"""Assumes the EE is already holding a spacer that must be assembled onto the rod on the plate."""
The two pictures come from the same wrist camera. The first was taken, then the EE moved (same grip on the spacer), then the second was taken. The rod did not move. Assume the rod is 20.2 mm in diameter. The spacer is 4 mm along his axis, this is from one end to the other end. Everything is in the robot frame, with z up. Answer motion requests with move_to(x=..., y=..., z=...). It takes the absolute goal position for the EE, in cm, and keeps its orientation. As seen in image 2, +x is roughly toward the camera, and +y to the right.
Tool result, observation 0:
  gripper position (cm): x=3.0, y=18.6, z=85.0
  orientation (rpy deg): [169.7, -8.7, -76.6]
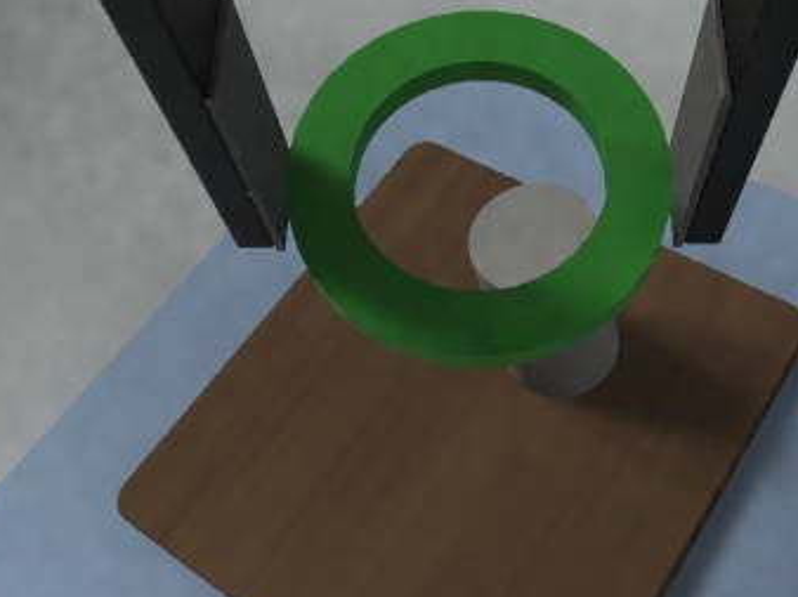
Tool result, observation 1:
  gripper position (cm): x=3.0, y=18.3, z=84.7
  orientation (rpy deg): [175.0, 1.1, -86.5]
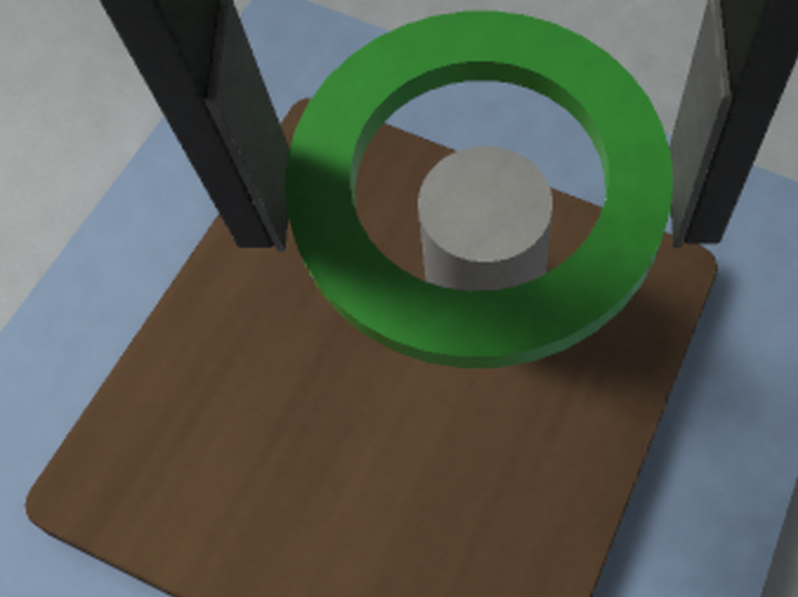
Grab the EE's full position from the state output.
x=3.0, y=18.3, z=84.7
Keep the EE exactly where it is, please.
move_to(x=3.0, y=18.3, z=84.7)
